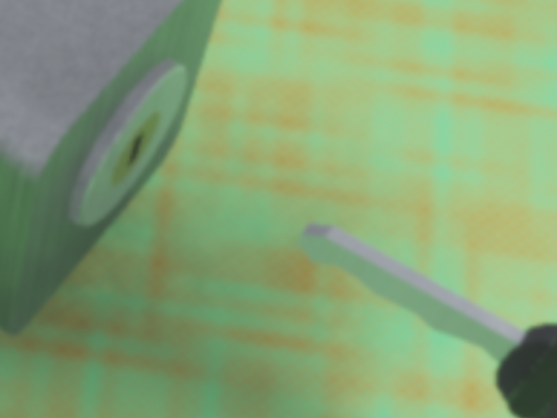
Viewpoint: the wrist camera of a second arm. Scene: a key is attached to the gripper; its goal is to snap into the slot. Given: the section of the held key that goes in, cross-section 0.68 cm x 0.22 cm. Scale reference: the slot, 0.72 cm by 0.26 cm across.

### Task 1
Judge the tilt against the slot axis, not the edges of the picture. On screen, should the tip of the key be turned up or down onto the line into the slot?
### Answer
up

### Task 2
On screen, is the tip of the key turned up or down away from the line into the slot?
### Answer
down

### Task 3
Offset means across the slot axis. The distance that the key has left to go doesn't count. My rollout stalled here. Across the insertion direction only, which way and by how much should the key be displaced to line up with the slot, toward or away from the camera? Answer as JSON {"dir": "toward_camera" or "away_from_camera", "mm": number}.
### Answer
{"dir": "away_from_camera", "mm": 11.9}

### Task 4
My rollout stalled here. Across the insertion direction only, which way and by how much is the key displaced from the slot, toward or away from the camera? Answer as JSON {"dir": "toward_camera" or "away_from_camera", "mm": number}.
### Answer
{"dir": "toward_camera", "mm": 11.9}

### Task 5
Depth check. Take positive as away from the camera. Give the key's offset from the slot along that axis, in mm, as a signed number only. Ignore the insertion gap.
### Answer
-11.9

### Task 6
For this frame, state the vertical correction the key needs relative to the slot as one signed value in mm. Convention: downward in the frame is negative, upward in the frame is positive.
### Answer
-2.2 mm

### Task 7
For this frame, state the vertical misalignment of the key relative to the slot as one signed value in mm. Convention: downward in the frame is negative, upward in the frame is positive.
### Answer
+2.2 mm

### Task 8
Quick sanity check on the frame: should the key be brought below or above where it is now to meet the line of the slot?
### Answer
Below
